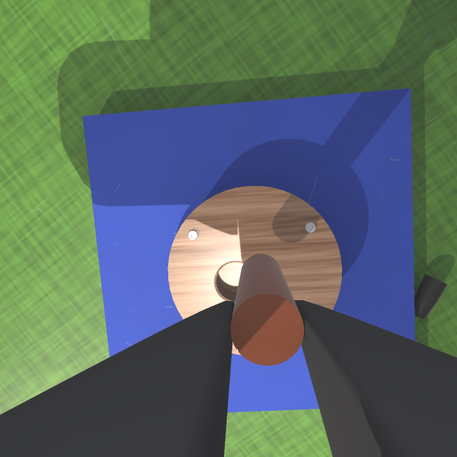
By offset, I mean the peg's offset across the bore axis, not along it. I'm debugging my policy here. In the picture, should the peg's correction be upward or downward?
Downward
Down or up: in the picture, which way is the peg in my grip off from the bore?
up
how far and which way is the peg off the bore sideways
12.0 mm right
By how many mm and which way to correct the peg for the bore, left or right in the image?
12.0 mm left
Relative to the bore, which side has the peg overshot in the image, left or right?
Right
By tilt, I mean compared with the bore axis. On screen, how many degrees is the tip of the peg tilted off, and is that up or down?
2°, down
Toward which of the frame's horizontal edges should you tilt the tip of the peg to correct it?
Toward the top edge
